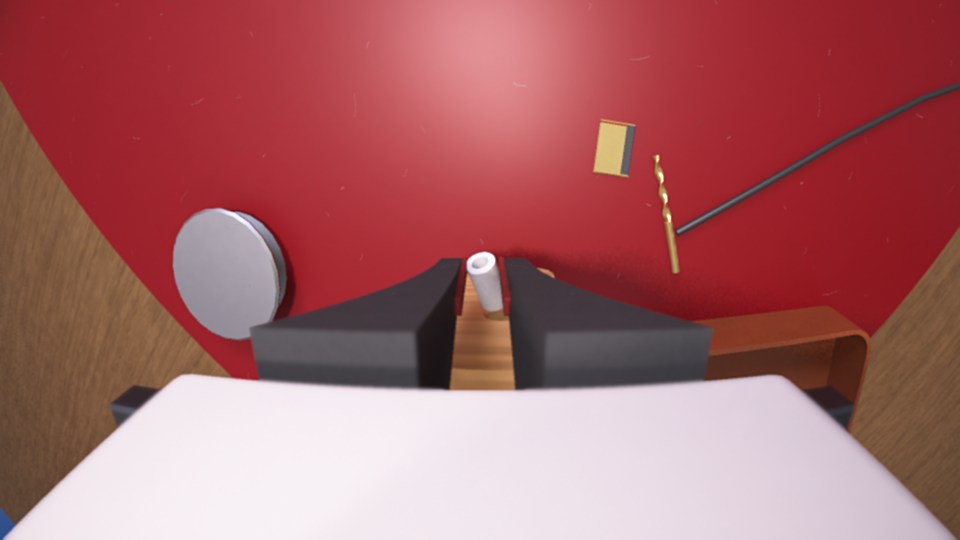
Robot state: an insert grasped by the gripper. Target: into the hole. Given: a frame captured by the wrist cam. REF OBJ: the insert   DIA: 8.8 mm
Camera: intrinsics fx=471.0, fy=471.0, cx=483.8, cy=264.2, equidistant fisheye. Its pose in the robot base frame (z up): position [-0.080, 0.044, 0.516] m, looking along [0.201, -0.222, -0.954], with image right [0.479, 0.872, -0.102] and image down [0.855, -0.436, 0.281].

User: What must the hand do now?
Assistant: Tilt the insert's rear end 14 degrees right and 26 degrees away from the camera, pivoting on its tip. Move the insert 1.8 mm right and 3.8 mm away from the camera. Then guide it straight in.
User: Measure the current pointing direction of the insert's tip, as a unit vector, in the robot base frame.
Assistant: [0.88, -0.21, -0.44]
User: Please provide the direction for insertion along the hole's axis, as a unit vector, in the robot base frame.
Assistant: [0.89, -0.45, 0.00]
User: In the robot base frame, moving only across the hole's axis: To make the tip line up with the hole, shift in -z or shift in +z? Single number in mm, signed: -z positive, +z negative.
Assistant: 3.9
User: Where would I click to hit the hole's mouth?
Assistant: (501, 313)
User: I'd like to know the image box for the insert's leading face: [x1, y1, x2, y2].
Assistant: [481, 290, 509, 311]
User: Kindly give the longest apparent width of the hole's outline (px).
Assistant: 31
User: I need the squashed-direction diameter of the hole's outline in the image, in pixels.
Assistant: 12
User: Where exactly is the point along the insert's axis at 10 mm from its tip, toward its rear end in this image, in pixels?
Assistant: (486, 277)
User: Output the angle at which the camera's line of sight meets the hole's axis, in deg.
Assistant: 68
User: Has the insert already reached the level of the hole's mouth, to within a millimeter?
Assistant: No
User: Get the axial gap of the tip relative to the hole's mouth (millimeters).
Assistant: 6.1
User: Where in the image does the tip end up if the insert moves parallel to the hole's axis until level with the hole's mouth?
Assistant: (495, 318)
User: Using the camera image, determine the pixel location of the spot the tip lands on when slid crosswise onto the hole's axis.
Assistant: (500, 296)
